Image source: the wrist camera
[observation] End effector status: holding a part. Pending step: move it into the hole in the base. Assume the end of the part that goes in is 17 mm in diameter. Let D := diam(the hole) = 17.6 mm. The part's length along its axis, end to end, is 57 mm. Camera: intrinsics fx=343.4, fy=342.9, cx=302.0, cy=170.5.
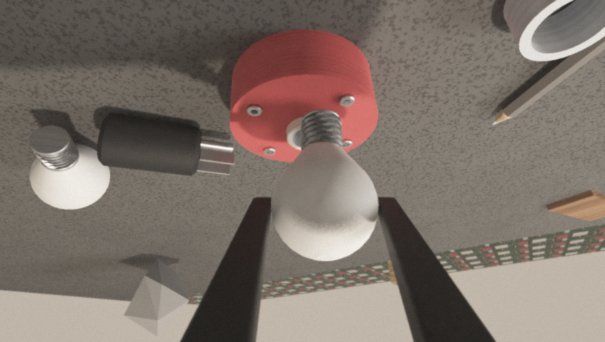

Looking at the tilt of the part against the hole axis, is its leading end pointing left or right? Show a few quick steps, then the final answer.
Leading end at [320, 121]
50 mm back along its center line: [325, 235]
If it were straight, that would be at [331, 239]
The difference has a component of 6.5 px left
At about 2.94 px/mm, that's 6.5 / 2.94 = 2.2 mm
Its back end leans asin(2.2 / 50) = 3° that way, so its leading end points right
Final answer: Right

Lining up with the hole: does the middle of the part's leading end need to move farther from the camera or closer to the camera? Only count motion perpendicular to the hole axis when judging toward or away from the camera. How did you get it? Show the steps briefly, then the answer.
Leading end at [320, 121], hole at [311, 138]
Gap along the axis ≈ 0.9 mm
Pushed straight in, it lands at [320, 119]
Its miss has a component of 17.6 px closer to the camera
Scale that way ≈ 1.31 px/mm
Offset = 17.6 / 1.31 = 13.4 mm
Final answer: Farther

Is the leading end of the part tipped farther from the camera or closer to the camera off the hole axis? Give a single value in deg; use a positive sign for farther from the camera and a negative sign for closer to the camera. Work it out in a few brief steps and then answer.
If it were straight, the part would be seen about 55° from end-on
It's seen about 50° from end-on
Its back end leans 55 - 50 = 5° closer to the camera, so its leading end points farther from the camera
Final answer: 5

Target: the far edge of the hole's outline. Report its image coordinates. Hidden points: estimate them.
[312, 148]

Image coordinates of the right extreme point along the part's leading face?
[339, 120]

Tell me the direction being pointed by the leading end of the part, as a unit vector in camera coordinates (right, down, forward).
[0.00, -0.84, 0.54]
